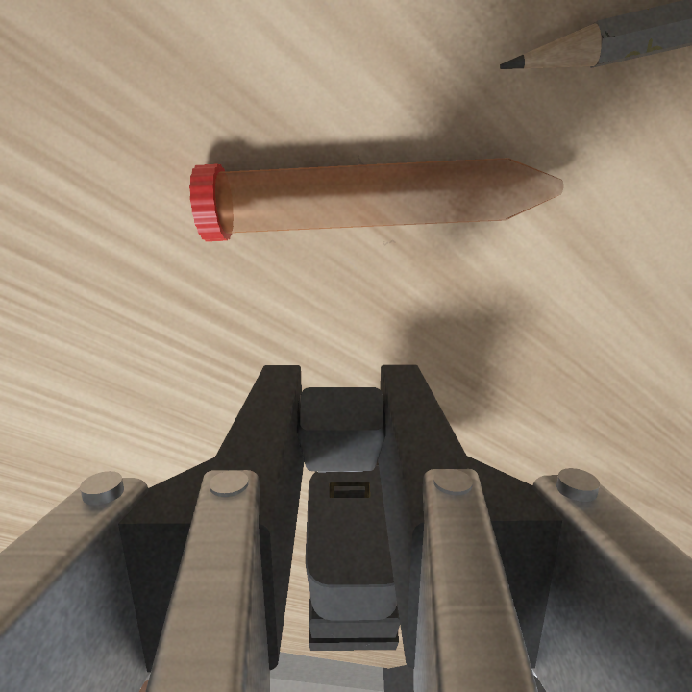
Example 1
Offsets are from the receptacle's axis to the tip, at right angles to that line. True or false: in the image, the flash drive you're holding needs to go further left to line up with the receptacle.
False
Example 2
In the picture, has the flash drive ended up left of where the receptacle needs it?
Yes
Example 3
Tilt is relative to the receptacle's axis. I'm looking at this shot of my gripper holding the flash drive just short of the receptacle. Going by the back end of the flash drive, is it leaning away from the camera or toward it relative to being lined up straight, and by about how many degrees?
Toward the camera, 16°
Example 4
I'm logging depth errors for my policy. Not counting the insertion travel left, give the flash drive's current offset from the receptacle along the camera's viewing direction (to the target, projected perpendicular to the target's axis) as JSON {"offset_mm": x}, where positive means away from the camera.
{"offset_mm": -5.8}
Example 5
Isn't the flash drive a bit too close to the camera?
Yes
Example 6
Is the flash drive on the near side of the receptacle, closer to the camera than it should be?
Yes
